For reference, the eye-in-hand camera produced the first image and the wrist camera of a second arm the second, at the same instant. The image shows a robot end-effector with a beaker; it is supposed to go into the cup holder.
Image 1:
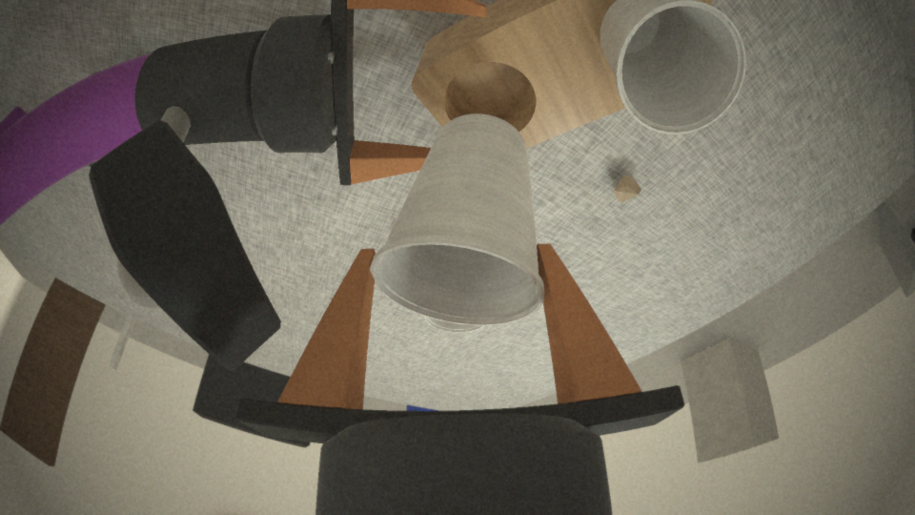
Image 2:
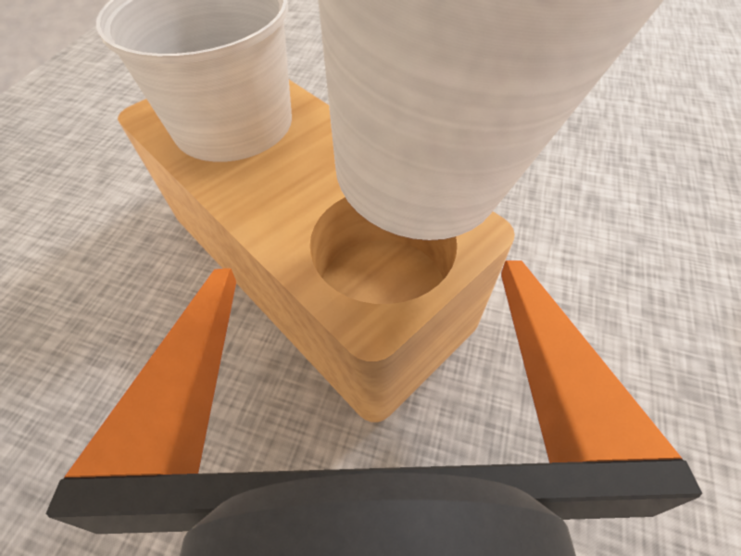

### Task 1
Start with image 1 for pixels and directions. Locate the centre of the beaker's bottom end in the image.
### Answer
(480, 151)

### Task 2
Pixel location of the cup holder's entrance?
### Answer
(490, 103)

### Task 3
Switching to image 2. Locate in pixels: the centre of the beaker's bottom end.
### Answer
(418, 170)

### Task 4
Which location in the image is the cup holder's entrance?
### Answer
(383, 240)

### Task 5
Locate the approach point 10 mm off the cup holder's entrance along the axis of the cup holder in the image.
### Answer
(383, 216)

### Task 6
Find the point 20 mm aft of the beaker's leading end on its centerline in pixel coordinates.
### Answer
(442, 90)

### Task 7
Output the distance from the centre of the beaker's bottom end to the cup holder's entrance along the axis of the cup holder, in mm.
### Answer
27.7

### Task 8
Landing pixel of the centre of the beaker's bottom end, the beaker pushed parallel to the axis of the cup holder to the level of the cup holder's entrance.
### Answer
(411, 248)

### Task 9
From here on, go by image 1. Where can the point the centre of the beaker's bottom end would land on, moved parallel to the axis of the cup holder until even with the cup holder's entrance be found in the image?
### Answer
(480, 116)

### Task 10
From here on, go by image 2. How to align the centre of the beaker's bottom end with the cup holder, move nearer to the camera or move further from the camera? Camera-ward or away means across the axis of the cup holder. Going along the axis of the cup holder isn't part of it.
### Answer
further

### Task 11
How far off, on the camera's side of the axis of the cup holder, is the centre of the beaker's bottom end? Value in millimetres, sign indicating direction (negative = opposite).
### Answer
2.2

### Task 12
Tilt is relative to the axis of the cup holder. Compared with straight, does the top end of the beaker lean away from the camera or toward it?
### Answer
toward

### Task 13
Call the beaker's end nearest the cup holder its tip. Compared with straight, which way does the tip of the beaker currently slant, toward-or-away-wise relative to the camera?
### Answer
Away from the camera

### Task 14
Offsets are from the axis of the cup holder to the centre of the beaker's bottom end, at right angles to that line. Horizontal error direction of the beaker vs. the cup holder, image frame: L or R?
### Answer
R

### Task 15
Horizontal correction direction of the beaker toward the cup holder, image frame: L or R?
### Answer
L
